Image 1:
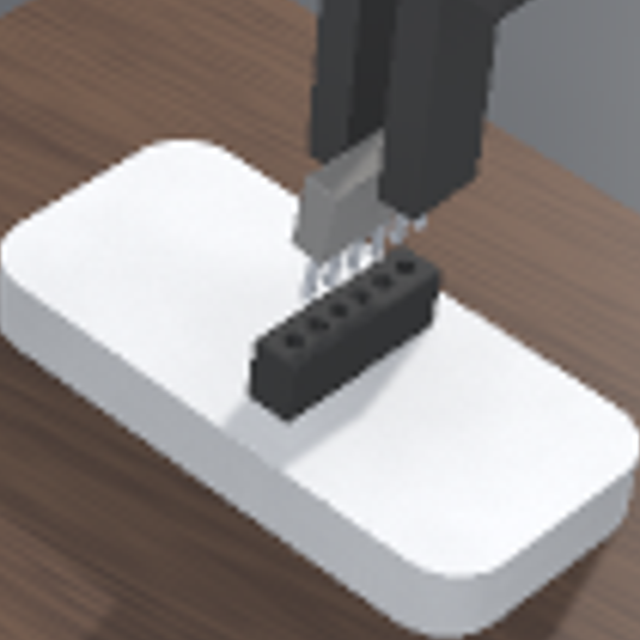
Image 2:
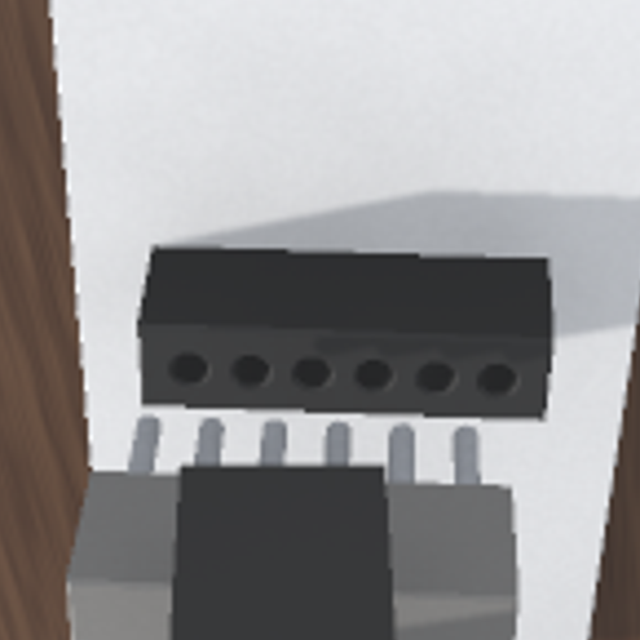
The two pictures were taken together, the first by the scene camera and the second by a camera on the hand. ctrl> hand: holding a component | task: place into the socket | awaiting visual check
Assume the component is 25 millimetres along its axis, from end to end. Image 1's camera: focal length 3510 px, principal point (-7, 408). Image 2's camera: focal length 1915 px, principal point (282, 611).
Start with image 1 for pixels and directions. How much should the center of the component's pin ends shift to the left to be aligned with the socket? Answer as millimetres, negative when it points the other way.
1.0

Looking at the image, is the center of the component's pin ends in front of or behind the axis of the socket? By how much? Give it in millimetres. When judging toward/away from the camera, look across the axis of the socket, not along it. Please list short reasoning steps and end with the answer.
Image 1: leading end at (363, 260), socket at (349, 302)
Image 2: leading end at (306, 430), socket at (343, 375)
Let g be the gap along the axis, d the offset away from image 1's camera, and s the offset to the right in image 1
s ≈ 1.0 mm
In image 1 it looks 6.6 mm out along the axis: 0.76 g + 0.66 d = 6.6
In image 2 it looks -2.7 mm across the axis (right is positive): -0.8 d - 0.61 s = -2.7
Solving: g = 6.4 mm, d = 2.6 mm
=> 2.6 mm behind

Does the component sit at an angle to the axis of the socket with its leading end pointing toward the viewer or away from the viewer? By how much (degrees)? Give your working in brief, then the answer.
If it were straight, the component would be seen about 50° from end-on
It's seen about 47° from end-on
Its rear end leans 50 - 47 = 3° toward the viewer, so its leading end points away from the viewer
=> 3 degrees away

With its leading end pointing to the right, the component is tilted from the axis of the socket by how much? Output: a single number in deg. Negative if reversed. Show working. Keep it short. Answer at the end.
Leading end at (363, 260)
10 mm back along its center line: (375, 213)
If it were straight, that would be at (371, 209)
The difference has a component of 4.6 px to the right
At about 6.76 px/mm, that's 4.6 / 6.76 = 0.7 mm
Its rear end leans asin(0.7 / 10) = 4° that way, so its leading end points to the left
=> -4
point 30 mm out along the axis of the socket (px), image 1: (373, 149)
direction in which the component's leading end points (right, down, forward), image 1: [-0.10, 0.68, 0.73]
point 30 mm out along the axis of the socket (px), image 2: (327, 632)
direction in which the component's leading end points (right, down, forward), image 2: [0.05, -0.63, 0.78]
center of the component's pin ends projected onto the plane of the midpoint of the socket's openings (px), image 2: (310, 381)
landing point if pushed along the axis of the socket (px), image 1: (358, 292)

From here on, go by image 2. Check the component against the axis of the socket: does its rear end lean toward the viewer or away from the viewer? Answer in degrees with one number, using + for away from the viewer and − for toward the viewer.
-5

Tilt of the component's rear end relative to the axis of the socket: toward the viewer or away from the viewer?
toward
